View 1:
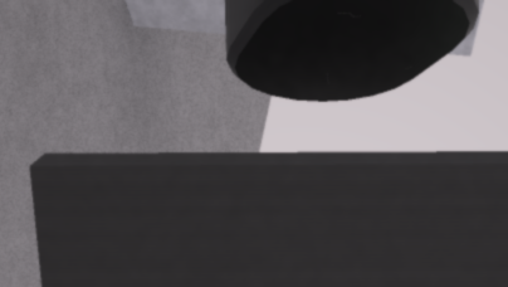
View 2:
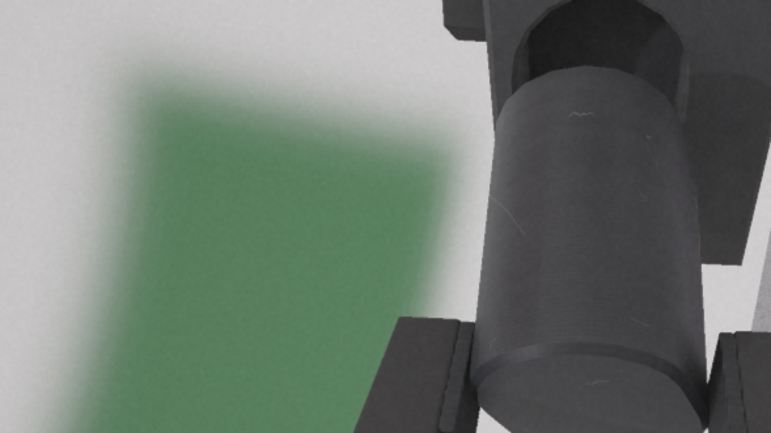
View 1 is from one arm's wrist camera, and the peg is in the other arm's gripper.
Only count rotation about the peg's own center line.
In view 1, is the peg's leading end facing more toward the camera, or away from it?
toward

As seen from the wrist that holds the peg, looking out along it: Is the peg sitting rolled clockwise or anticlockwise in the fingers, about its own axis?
anticlockwise

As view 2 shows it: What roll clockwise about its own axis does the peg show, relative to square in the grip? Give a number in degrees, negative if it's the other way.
-21

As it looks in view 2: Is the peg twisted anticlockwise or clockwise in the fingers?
anticlockwise
